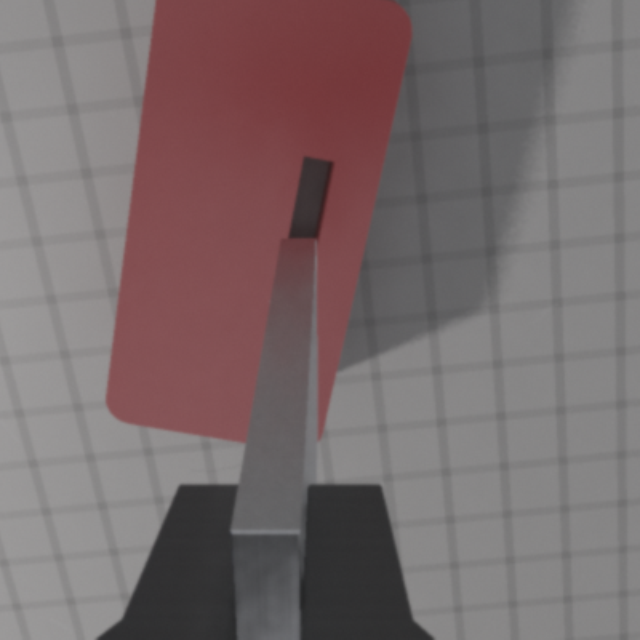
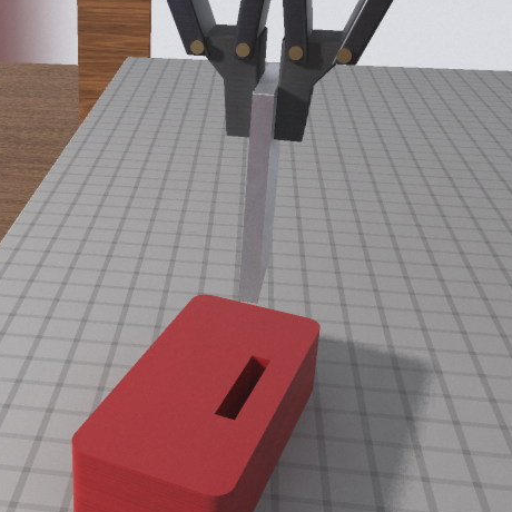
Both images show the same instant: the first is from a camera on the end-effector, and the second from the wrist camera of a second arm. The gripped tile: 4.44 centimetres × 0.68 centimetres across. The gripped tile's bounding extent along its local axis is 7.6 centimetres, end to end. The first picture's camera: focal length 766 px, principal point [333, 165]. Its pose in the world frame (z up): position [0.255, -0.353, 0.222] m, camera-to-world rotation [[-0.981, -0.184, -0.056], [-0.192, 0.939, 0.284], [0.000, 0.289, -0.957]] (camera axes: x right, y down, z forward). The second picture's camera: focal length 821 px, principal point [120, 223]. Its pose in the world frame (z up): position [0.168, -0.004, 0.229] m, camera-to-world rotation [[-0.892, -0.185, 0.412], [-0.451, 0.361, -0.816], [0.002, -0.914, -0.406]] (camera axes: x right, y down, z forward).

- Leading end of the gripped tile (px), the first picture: [300, 340]
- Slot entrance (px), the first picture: [303, 240]
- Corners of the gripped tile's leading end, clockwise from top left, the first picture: [280, 238], [316, 238], [317, 435], [285, 435]
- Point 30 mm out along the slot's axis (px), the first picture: [298, 290]
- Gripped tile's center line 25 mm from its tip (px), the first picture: [294, 415]
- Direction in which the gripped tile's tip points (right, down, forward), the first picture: [0.00, -0.29, 0.96]
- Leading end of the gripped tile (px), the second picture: [255, 274]
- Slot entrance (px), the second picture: [244, 385]
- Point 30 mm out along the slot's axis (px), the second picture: [248, 321]
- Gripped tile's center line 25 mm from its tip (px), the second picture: [260, 213]
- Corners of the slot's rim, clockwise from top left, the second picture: [252, 355], [270, 360], [234, 420], [214, 414]
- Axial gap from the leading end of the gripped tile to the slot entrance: 51 mm
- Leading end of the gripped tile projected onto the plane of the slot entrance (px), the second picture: [246, 387]
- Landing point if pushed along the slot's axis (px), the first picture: [308, 242]
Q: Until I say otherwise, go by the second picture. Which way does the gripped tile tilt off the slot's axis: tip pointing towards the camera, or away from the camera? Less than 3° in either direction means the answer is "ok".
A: ok
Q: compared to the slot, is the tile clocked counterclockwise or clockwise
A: counterclockwise
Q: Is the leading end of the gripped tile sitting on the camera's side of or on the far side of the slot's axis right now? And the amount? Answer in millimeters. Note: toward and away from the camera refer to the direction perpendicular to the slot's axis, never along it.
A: 1 mm to the camera's side
